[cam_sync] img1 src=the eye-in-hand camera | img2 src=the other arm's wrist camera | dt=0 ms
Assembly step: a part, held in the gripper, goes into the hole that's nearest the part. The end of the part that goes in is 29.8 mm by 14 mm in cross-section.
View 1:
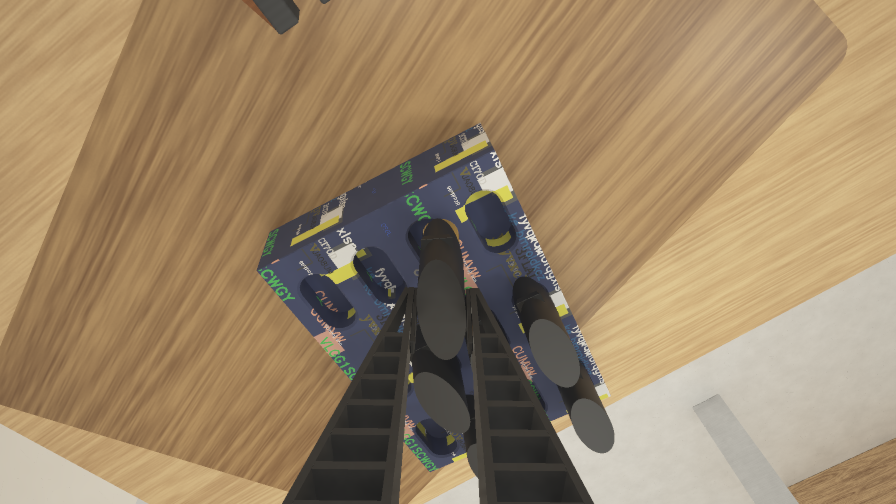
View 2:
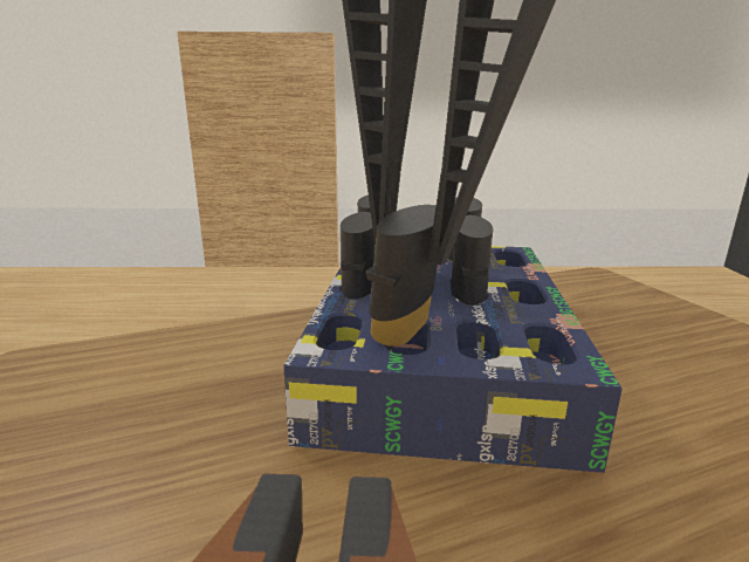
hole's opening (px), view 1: (435, 251)
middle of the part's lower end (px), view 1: (442, 250)
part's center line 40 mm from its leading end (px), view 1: (441, 310)
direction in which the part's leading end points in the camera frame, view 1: [0.00, -0.50, 0.87]
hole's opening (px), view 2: (407, 333)
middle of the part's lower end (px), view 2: (399, 326)
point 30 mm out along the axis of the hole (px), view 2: (410, 254)
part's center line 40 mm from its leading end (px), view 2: (413, 221)
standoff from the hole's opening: 2.6 mm
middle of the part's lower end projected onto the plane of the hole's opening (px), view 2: (399, 333)
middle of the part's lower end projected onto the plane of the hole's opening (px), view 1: (441, 247)

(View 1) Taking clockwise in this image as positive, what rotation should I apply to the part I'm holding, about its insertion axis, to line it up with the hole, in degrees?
-21.6°

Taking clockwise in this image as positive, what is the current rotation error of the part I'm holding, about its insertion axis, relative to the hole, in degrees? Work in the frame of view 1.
+21.6°

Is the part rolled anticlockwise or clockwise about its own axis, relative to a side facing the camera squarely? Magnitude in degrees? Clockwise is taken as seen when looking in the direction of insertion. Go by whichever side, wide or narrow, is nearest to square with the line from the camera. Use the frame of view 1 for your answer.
anticlockwise, 5.8°

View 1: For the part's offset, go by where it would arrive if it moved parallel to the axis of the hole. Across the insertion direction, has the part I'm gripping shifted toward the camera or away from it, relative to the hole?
It has shifted toward the camera.

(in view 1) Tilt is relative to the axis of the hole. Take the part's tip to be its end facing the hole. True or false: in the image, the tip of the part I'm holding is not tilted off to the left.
True

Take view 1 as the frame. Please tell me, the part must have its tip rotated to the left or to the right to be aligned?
To the left.

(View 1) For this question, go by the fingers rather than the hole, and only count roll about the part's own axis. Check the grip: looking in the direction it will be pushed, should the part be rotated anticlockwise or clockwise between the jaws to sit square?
It should be rotated clockwise between the jaws.

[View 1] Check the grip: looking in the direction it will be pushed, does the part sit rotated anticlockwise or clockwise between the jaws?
It sits rotated anticlockwise between the jaws.

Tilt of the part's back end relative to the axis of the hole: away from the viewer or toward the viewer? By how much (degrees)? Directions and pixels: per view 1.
toward, 2.4°

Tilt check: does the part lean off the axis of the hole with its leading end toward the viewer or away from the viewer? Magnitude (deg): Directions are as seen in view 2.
away, 4.4°
